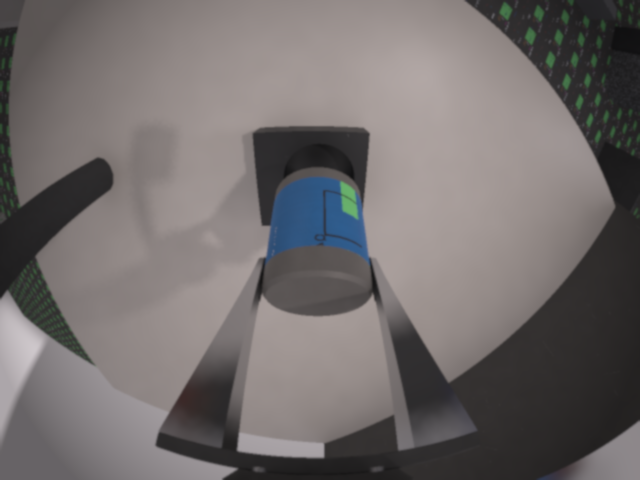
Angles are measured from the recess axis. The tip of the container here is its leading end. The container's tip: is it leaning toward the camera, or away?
toward

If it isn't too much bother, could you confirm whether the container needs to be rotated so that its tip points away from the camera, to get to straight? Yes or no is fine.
Yes

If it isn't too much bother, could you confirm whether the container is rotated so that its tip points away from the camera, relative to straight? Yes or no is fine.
No
